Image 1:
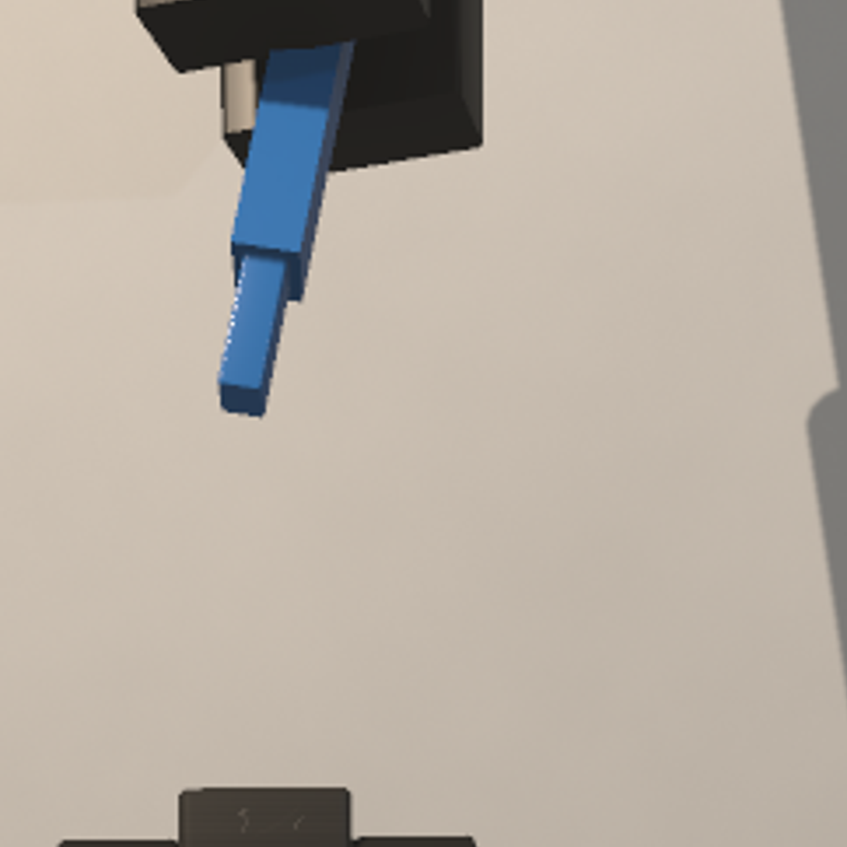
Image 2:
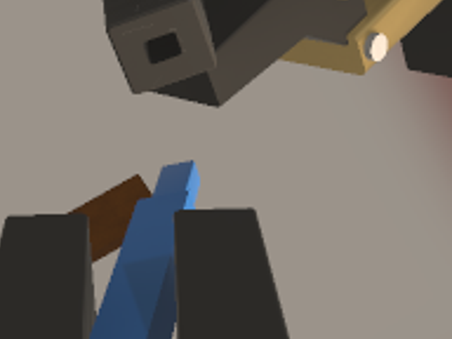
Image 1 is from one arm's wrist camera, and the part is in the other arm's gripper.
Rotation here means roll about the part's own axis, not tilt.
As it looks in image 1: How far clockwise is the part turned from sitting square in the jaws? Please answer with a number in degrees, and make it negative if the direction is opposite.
+15
